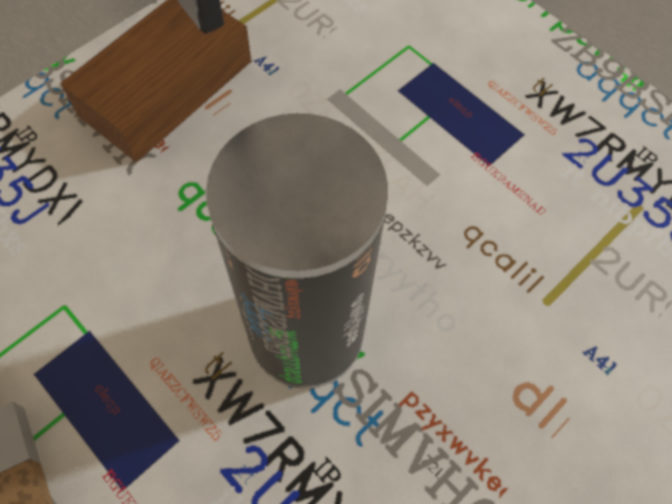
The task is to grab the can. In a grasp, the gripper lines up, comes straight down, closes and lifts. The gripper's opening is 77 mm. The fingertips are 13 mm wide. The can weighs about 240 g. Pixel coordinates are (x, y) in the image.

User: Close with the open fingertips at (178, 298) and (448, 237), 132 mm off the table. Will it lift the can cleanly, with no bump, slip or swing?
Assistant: No
